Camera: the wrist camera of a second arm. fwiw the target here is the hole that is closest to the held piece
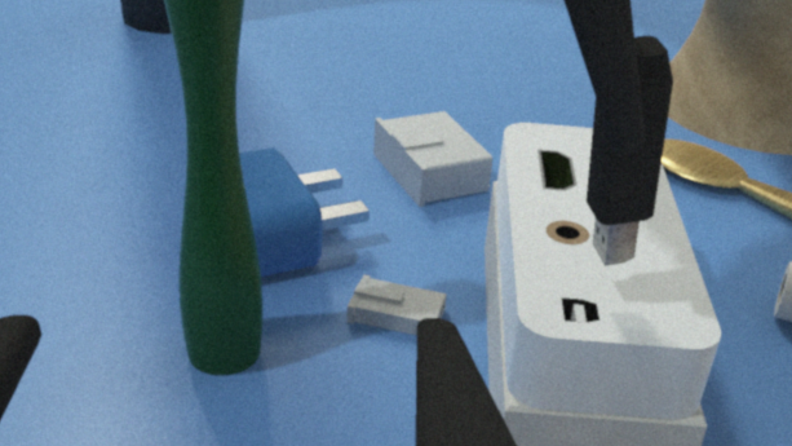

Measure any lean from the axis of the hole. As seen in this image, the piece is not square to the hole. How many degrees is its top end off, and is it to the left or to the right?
5 degrees, to the left

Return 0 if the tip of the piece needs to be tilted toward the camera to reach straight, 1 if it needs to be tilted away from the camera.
0

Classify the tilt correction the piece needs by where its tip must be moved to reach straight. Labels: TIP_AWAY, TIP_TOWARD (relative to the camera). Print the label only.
TIP_TOWARD

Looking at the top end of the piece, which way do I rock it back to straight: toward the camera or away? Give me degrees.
Away from the camera, 6°

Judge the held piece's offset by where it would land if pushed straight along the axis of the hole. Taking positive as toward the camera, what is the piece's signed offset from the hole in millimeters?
-7.6 mm

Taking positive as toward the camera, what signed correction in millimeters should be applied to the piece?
+7.6 mm

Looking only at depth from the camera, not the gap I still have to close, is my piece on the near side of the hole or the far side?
It's on the far side.

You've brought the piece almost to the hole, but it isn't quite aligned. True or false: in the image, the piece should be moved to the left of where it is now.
True

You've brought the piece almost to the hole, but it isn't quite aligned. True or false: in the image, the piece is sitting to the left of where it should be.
False

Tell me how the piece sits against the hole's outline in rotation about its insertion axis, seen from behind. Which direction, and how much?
Counterclockwise, 13 degrees

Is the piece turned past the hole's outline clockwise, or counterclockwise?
counterclockwise

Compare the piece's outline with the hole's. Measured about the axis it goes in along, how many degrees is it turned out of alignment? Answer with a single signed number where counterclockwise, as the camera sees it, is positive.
+13 degrees
